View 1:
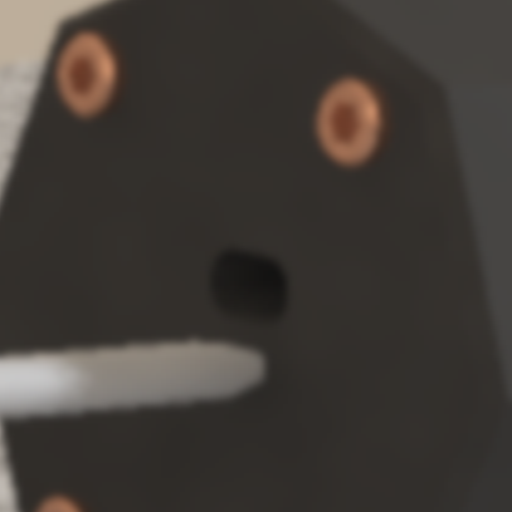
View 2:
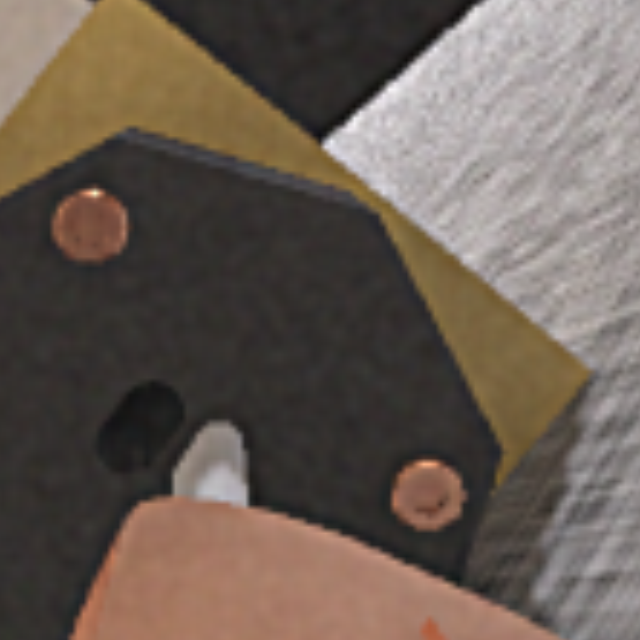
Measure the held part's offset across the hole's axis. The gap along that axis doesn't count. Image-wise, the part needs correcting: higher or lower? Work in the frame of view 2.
Higher

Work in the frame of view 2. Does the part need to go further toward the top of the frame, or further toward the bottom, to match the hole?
Further toward the top

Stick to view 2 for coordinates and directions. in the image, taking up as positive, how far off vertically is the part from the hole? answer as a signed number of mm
-1.9 mm

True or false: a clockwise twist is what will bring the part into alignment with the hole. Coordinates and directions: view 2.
True

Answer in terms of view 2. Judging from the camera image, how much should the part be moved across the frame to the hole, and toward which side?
6.3 mm toward the left
